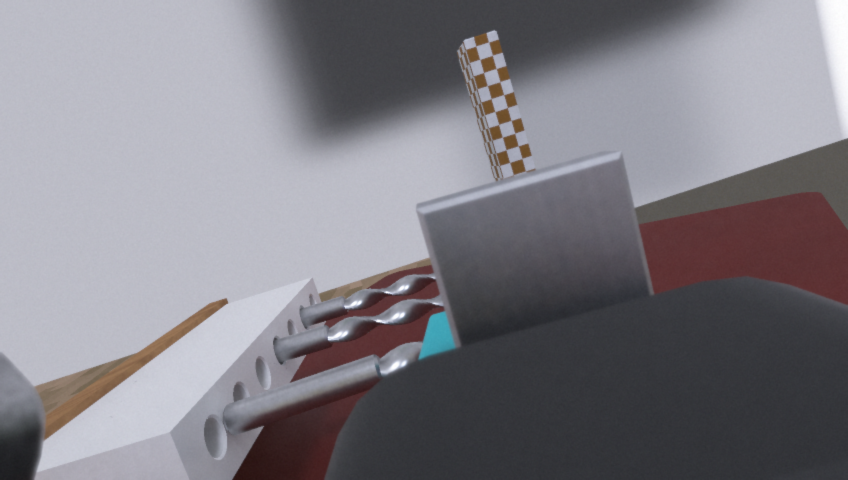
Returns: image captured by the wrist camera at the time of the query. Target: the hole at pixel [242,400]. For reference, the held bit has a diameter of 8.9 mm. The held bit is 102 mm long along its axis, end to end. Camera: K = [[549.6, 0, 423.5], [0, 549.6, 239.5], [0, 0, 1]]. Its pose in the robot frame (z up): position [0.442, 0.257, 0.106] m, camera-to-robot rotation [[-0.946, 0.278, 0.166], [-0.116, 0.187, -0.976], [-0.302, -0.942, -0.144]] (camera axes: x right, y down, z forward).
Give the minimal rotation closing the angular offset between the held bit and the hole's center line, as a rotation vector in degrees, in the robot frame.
[0, -1, -2]
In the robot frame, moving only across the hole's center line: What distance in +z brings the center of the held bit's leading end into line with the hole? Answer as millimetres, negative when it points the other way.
0.1
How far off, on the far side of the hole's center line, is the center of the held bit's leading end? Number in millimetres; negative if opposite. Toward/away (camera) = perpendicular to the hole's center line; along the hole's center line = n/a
-12.1
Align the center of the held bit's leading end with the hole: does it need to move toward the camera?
no
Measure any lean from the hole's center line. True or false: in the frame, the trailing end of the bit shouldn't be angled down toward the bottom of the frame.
False
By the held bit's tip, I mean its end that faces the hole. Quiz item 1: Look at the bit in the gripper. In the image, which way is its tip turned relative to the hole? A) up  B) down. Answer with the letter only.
B
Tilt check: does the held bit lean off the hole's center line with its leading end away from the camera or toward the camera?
toward
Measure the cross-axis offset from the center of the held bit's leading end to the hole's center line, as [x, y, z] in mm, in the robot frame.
[1.5, -12.7, 0.1]
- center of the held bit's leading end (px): [229, 420]
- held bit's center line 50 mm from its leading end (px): [396, 363]
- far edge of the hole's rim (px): [249, 398]
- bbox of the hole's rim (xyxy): [234, 383, 250, 418]
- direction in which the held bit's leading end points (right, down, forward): [-0.95, 0.33, 0.01]
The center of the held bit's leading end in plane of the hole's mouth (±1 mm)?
yes
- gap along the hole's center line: 0.3 mm
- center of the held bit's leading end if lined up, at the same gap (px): [243, 400]
